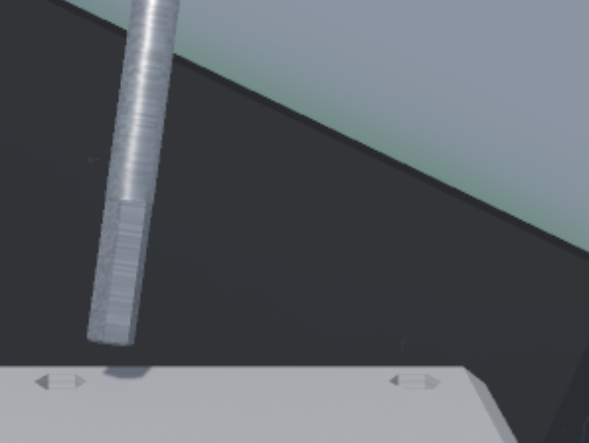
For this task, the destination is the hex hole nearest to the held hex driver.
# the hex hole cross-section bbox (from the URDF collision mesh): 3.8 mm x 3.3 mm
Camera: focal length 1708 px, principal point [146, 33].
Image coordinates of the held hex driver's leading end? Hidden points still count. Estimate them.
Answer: [110, 343]

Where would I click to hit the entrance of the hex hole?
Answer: [60, 381]

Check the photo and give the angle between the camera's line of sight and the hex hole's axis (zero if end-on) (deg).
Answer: 70°

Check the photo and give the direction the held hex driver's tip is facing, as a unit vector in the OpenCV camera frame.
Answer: [-0.13, 0.98, -0.14]

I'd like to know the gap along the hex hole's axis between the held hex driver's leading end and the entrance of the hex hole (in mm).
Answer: 3.2 mm

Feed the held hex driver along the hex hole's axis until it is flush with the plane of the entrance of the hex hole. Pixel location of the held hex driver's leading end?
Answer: [110, 387]

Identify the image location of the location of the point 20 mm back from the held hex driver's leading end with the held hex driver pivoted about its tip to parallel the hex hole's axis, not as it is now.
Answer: [109, 61]

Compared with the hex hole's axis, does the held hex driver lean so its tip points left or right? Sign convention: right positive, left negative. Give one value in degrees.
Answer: -8

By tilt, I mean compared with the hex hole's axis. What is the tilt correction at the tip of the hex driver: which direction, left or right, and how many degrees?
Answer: Right, 8°

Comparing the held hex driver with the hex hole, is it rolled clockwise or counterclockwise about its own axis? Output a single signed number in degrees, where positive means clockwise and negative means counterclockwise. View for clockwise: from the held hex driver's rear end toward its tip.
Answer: -14

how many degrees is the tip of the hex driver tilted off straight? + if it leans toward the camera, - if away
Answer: +16°

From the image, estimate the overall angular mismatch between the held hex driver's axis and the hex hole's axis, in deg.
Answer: 18°
